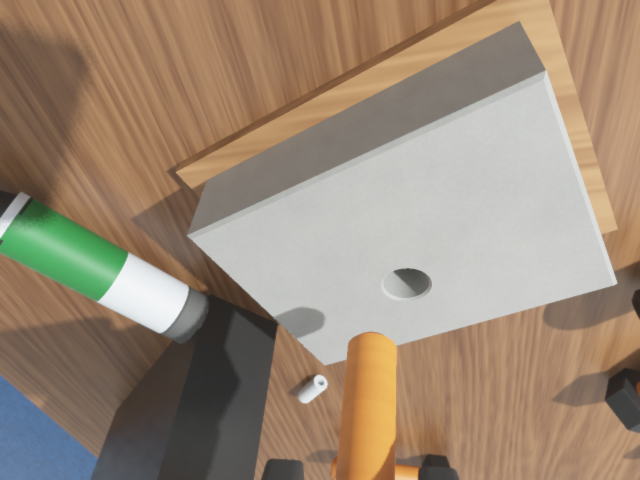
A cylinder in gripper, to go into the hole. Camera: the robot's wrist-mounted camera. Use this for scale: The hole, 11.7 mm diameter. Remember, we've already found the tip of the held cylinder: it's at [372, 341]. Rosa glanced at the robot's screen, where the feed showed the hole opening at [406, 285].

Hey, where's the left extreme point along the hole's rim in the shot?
[383, 285]
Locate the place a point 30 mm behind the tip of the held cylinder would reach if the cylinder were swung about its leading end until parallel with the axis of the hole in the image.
[373, 470]
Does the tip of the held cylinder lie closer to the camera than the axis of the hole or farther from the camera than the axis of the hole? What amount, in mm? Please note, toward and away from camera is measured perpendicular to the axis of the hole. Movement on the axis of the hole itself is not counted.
farther, 1.8 mm
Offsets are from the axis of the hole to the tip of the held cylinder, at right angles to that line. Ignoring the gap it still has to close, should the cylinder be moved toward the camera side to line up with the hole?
Yes
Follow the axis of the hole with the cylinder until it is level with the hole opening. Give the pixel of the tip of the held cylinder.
[371, 290]
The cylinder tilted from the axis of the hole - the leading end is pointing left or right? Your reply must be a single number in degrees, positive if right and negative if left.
3
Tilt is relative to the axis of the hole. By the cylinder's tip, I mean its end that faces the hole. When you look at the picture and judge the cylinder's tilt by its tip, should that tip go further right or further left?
The tip should go further left.
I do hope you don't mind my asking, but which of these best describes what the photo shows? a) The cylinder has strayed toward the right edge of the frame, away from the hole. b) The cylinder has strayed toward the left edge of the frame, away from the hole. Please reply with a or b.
b
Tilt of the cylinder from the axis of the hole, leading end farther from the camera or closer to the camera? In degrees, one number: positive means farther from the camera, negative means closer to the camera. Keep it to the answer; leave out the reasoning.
1
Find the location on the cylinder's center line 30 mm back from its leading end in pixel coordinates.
[365, 468]
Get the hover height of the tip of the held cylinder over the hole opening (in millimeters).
15.9 mm
